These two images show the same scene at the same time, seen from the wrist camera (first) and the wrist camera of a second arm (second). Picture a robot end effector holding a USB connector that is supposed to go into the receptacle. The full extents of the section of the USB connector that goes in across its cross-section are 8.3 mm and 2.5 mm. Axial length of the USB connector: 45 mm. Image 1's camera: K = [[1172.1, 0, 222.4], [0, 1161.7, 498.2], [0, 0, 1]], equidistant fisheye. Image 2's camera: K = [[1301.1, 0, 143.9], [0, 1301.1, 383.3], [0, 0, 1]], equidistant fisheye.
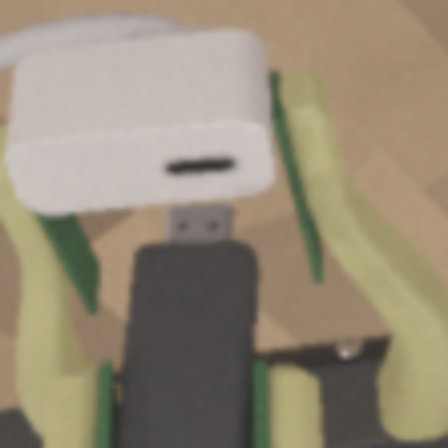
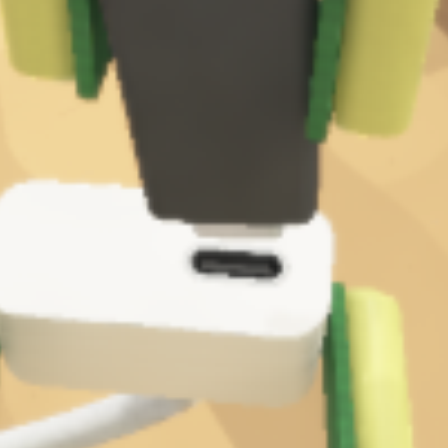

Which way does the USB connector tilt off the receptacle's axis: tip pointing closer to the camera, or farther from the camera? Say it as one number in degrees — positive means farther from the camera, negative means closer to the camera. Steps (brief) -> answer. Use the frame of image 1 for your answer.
If it were straight, the USB connector would be seen about 53° from end-on
It's seen about 56° from end-on
Its back end leans 56 - 53 = 3° farther from the camera, so its tip points closer to the camera
So: -3
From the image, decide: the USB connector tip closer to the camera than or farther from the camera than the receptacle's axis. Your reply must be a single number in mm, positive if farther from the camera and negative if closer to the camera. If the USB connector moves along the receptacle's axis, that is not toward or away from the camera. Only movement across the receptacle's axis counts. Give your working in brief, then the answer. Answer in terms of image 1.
Image 1: tip at (201, 209), receptacle at (200, 165)
Image 2: tip at (238, 228), receptacle at (236, 264)
Let g be the gap along the axis, d the offset away from image 1's camera, and s the offset to the right in image 1
s ≈ 0.0 mm
In image 1 it looks 5.3 mm out along the axis: 0.78 g + 0.63 d = 5.3
In image 2 it looks 3.2 mm out along the axis: 0.49 g - 0.86 d - 0.13 s = 3.2
Solving: g = 6.7 mm, d = 0.1 mm
So: +0.1
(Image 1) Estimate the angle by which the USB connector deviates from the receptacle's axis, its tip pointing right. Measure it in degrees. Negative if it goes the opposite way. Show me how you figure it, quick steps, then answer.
Tip at (201, 209)
20 mm back along its center line: (190, 355)
If it were straight, that would be at (203, 351)
The difference has a component of 13.1 px left
At about 8.97 px/mm, that's 13.1 / 8.97 = 1.5 mm
Its back end leans asin(1.5 / 20) = 4° that way, so its tip points right
So: +4
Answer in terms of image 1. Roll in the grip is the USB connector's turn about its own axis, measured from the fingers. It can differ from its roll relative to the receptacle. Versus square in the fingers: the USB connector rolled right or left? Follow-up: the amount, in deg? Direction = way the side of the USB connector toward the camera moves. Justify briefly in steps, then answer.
Across its tip, its midline runs from (167, 210) to (235, 208)
Square in the fingers, that would run from (167, 207) to (235, 210)
So it's rolled about 8° left
So: Left, 8°
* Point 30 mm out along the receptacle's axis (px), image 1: (203, 377)
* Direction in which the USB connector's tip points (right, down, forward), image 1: [0.05, -0.94, 0.34]
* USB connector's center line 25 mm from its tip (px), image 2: (219, 59)
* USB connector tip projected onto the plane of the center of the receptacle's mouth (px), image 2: (236, 265)
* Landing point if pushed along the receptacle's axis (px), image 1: (200, 166)
